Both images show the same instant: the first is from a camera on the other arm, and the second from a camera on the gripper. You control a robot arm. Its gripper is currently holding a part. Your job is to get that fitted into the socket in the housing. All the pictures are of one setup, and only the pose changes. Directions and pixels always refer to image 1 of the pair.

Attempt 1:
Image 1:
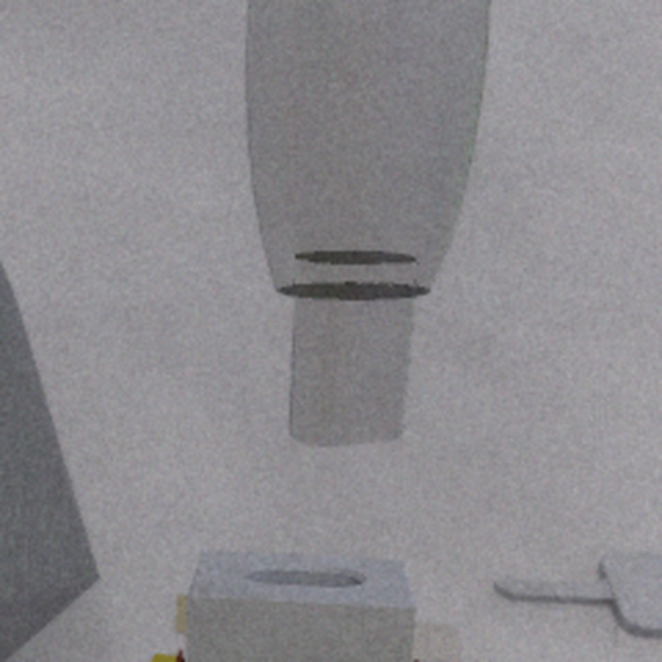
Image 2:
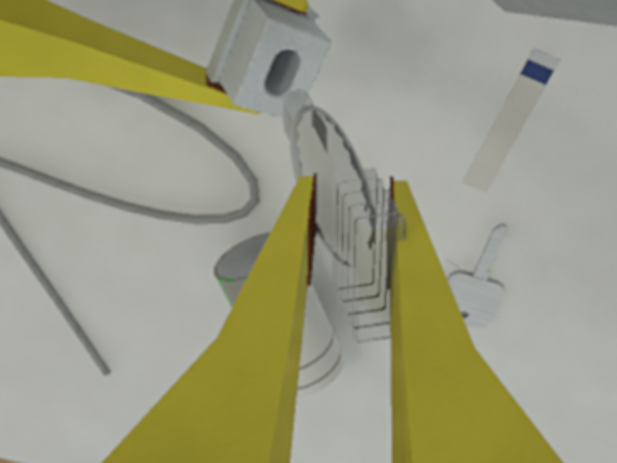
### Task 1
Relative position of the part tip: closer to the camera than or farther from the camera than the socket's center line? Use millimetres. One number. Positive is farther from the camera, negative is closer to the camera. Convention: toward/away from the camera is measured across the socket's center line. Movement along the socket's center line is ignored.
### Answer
0.5
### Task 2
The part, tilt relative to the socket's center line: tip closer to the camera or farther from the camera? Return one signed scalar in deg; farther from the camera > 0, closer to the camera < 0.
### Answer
7
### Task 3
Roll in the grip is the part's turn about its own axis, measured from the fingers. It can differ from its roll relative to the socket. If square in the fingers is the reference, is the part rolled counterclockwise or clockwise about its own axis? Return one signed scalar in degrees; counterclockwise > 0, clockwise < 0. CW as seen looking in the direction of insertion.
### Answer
1
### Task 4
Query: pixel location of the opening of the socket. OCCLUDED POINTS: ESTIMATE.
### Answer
[303, 575]

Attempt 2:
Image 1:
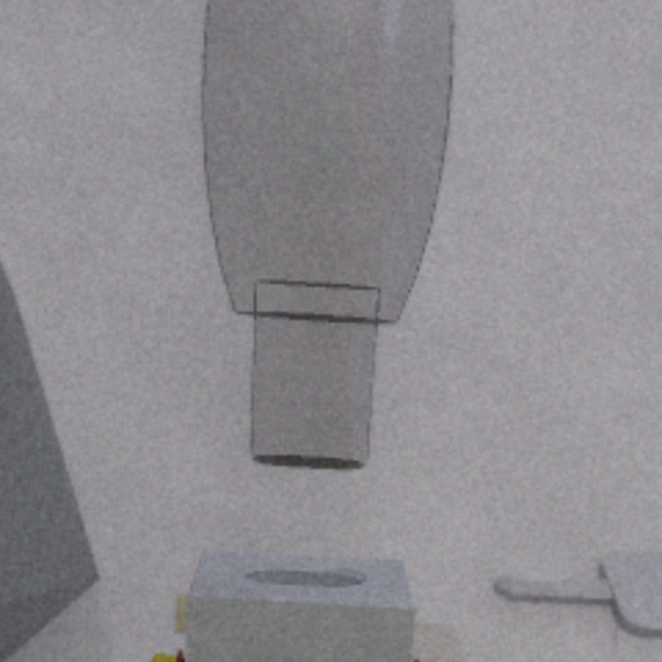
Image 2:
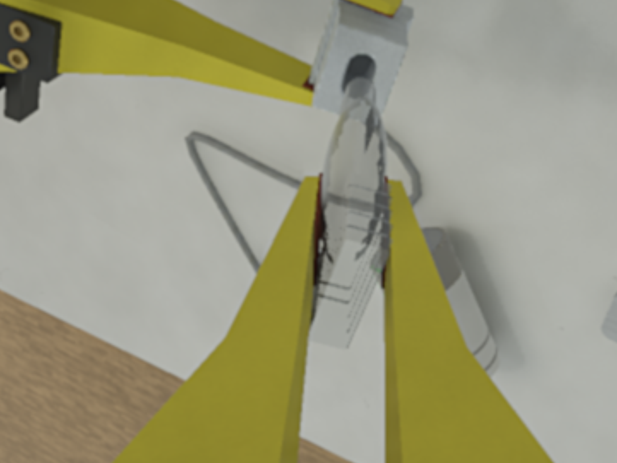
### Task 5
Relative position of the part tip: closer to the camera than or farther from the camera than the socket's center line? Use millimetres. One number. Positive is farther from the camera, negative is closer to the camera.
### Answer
0.0
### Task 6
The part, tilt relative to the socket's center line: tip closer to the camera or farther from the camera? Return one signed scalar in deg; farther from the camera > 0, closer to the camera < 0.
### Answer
0
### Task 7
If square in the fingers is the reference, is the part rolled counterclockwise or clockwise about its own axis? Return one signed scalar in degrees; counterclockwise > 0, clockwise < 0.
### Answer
-15
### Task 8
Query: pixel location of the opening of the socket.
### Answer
[303, 575]

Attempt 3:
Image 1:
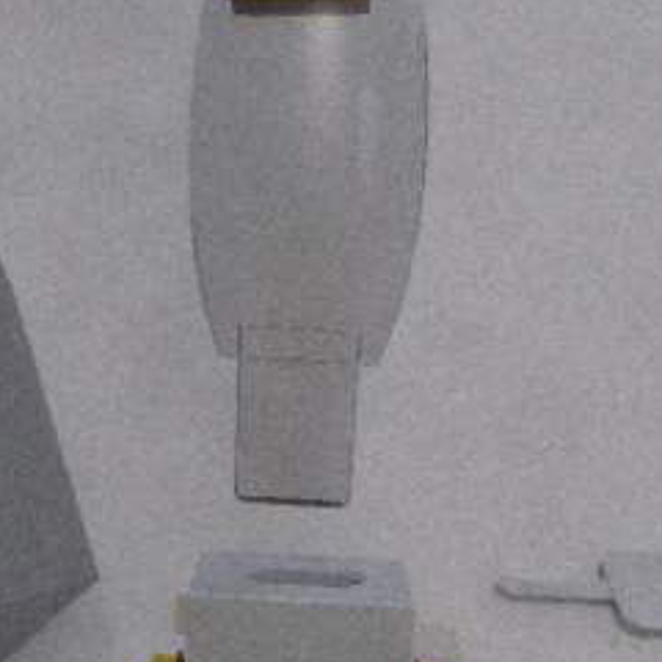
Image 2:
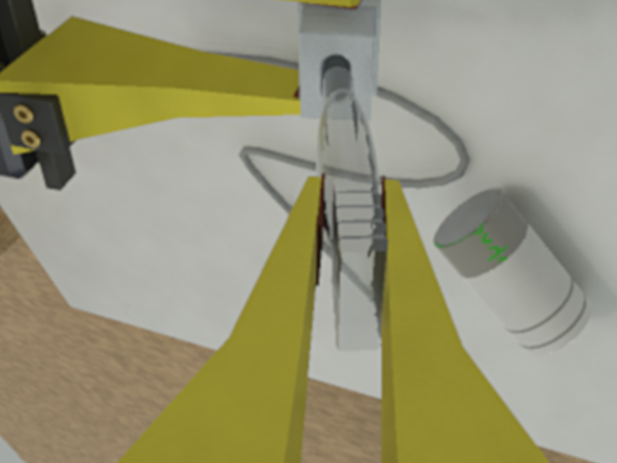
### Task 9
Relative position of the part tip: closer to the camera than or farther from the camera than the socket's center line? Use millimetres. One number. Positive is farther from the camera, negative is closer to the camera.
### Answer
0.6
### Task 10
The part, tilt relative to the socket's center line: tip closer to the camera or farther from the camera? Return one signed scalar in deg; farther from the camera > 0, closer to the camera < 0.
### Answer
-5
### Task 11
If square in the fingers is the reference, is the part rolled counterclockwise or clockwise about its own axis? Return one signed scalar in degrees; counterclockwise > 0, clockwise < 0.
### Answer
0
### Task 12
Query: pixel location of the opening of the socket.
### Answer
[303, 575]
